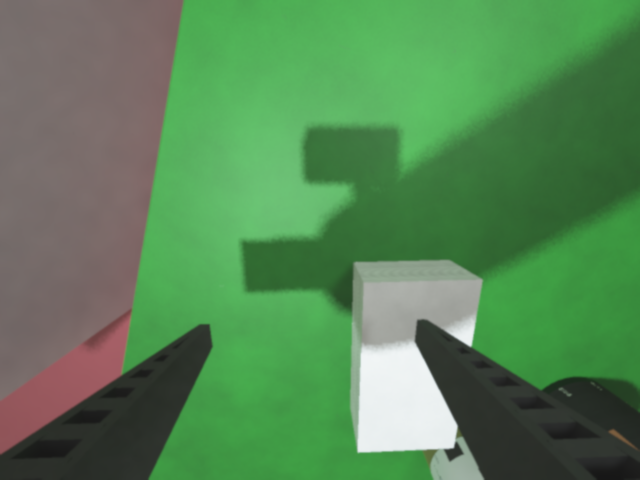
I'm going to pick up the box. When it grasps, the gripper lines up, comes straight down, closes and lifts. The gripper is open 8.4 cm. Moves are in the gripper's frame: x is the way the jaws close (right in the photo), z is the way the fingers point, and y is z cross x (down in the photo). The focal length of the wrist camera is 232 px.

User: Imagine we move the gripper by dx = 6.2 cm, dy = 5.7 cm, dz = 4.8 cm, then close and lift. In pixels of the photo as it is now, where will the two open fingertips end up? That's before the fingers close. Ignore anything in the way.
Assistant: (344, 360) and (466, 356)

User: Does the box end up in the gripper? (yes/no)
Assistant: yes

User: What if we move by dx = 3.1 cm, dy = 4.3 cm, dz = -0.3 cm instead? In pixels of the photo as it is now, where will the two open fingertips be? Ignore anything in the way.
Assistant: (290, 423) and (476, 417)

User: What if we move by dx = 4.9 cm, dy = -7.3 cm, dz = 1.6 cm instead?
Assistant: (330, 147) and (535, 147)

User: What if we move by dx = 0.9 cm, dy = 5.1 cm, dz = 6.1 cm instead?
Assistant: (269, 340) and (385, 338)

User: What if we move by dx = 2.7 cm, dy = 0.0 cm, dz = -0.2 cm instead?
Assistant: (277, 336) and (481, 331)

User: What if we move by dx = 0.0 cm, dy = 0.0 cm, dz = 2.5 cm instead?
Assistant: (232, 303) and (395, 300)

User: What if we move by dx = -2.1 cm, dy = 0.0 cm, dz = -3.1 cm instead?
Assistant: (87, 409) and (389, 399)

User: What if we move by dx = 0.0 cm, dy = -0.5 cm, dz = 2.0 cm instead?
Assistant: (227, 298) and (399, 295)
